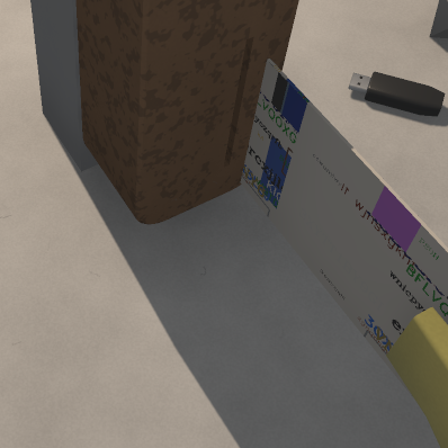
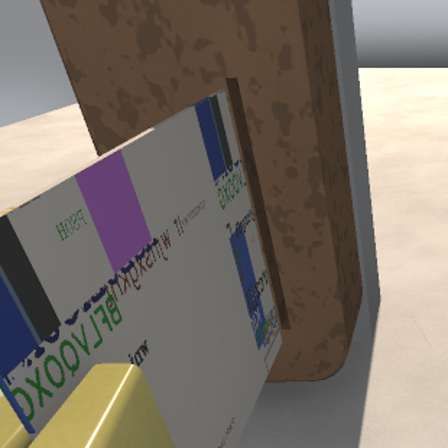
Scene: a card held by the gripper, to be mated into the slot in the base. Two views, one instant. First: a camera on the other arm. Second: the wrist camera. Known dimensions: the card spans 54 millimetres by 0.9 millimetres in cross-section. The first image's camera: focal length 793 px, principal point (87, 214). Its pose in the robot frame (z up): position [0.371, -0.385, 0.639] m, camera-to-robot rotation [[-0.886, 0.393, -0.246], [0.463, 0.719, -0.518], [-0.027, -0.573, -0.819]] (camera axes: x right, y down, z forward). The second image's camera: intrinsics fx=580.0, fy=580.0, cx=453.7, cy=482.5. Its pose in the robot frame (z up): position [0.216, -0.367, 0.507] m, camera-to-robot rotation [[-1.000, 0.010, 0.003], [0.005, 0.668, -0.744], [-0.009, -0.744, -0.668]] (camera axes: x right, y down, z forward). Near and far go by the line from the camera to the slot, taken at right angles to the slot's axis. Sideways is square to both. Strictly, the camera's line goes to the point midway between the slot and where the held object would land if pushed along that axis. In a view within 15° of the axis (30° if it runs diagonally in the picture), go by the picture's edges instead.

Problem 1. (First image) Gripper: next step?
It's lined up and straight, so slide it straight in.
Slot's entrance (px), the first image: (237, 108)
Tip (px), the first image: (253, 125)
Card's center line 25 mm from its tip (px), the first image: (304, 185)
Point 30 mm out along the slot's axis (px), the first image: (297, 178)
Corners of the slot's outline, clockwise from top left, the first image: (246, 39), (253, 36), (229, 164), (223, 167)
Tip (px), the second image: (255, 232)
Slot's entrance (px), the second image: (262, 220)
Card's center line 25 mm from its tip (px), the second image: (223, 278)
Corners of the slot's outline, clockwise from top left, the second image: (225, 77), (237, 77), (291, 329), (282, 329)
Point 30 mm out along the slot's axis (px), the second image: (225, 271)
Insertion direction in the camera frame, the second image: [0.00, -0.67, 0.74]
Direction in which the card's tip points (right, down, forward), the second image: [0.00, -0.67, 0.74]
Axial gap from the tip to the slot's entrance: 8.0 mm
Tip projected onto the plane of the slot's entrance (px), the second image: (264, 221)
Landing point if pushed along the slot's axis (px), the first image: (238, 108)
